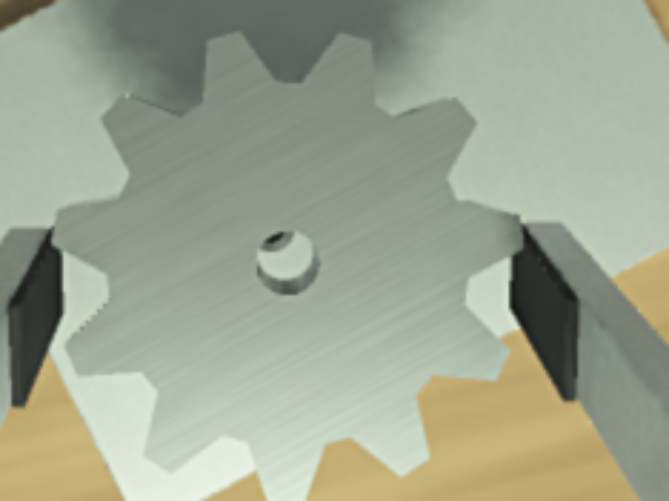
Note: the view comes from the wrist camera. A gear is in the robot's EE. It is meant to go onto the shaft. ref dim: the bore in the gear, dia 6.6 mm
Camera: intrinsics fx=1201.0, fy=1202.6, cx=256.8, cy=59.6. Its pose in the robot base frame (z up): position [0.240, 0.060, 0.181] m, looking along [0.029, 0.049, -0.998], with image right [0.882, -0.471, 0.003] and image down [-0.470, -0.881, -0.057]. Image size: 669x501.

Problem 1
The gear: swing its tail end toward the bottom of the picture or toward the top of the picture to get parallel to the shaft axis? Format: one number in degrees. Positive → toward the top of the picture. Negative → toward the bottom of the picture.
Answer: 0.0

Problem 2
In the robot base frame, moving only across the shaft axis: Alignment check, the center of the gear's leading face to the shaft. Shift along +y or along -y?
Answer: +y

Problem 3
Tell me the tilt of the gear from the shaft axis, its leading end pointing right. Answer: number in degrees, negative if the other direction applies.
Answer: 0.0

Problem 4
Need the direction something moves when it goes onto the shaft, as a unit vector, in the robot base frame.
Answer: [0.00, 0.00, -1.00]

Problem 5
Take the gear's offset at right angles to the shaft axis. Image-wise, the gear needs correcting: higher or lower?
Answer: Higher

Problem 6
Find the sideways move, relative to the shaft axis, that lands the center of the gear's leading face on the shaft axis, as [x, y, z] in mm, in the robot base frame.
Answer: [-0.4, 2.3, 0.0]

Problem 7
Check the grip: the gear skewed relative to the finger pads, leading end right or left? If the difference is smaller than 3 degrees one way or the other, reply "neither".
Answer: neither
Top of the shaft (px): (271, 228)
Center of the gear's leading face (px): (284, 250)
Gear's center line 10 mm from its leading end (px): (286, 259)
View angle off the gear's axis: 5.9 degrees
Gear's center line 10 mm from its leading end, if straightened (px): (286, 259)
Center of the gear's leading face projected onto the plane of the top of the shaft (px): (283, 244)
